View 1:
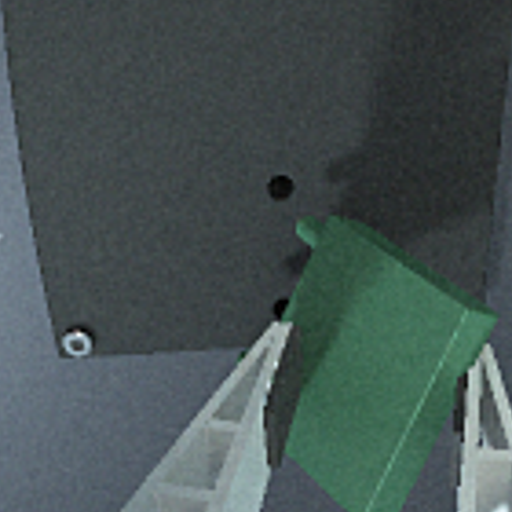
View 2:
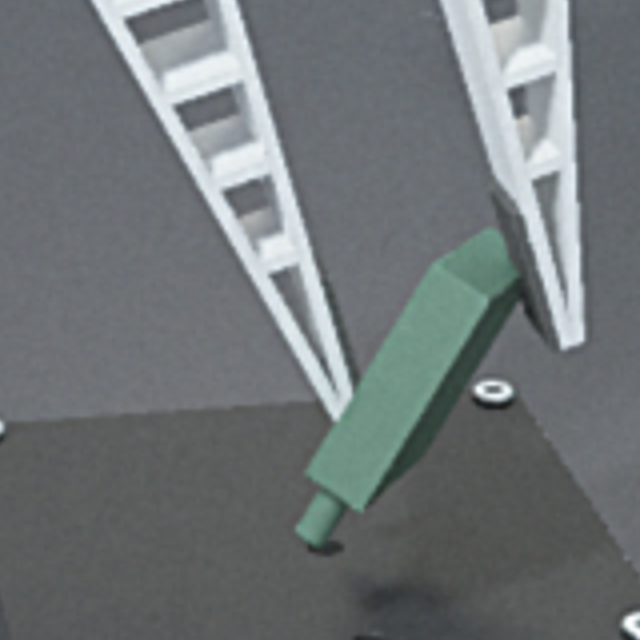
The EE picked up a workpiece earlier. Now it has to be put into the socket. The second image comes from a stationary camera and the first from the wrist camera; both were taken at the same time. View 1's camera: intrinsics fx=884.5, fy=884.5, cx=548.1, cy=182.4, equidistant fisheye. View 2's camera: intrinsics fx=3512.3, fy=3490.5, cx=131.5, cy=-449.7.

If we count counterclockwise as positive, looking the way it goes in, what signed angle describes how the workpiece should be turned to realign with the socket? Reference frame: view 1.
31°
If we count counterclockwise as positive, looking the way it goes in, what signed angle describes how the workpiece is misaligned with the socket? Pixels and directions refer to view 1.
-31°
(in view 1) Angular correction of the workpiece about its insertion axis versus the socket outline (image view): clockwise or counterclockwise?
counterclockwise
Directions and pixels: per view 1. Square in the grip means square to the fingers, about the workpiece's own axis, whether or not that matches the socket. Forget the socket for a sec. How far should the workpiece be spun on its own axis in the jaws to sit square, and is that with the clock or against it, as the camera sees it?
32 degrees against the clock
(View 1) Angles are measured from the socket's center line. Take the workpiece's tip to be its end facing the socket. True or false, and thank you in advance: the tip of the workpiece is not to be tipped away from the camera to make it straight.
False
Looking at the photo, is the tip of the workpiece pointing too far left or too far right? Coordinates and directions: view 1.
It's pointing too far left.
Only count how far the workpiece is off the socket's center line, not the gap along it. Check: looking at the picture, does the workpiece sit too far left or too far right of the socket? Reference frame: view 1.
Too far left
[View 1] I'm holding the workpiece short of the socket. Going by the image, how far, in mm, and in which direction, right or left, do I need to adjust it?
3 mm, right
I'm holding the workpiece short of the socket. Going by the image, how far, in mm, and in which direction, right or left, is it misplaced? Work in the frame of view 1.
3 mm, left
